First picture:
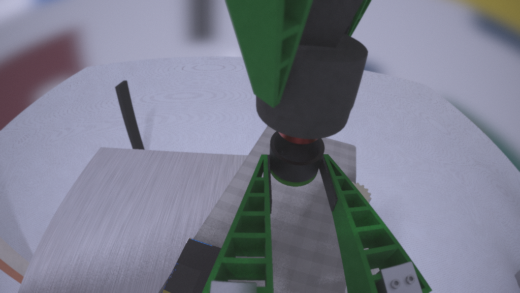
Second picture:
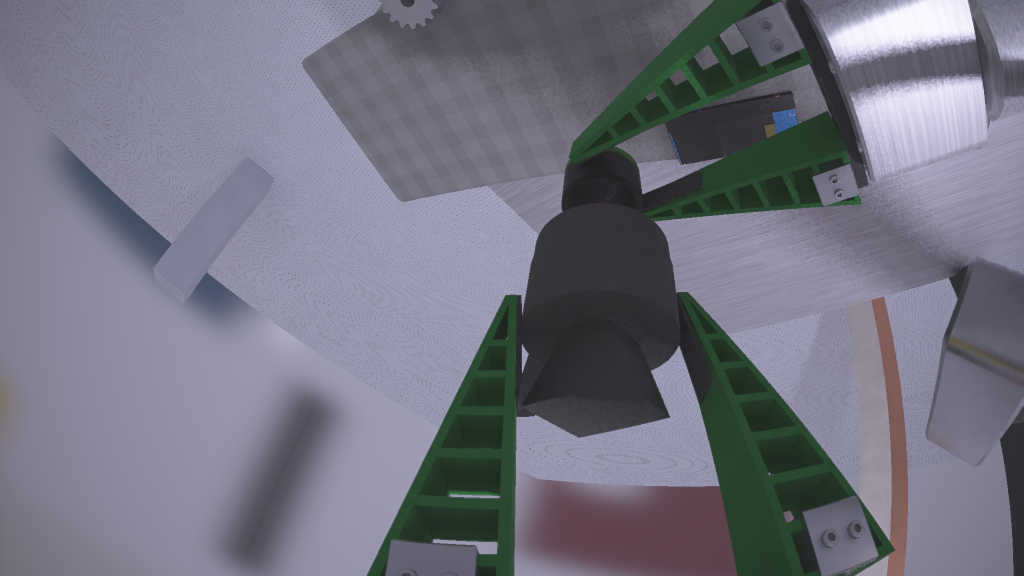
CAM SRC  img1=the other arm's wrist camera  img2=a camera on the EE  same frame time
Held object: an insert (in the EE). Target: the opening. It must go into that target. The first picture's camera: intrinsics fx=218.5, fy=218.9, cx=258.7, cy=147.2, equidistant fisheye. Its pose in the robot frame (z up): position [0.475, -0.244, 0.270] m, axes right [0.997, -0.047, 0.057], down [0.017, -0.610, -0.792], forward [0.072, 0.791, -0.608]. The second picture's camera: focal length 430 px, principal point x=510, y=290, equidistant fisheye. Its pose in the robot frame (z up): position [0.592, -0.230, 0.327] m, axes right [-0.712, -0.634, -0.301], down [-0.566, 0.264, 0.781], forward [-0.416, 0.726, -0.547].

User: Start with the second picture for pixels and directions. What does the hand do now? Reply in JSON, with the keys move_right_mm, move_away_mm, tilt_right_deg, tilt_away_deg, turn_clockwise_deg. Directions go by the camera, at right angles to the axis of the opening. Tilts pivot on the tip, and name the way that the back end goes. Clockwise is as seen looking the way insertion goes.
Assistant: {"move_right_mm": 0.0, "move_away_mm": -0.6, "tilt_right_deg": 0, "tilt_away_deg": 0, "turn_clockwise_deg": 0}
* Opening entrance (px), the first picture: x=297, y=143
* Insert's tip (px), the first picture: x=299, y=128
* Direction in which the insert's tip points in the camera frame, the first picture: [0.00, 0.69, 0.72]
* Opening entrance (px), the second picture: x=602, y=206
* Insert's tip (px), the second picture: x=602, y=227
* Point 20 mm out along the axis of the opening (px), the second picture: x=602, y=238
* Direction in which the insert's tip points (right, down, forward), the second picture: [0.15, -0.77, 0.62]
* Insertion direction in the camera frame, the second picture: [0.15, -0.77, 0.62]
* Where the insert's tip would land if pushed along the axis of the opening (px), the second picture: x=602, y=207
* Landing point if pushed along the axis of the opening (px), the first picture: x=296, y=143
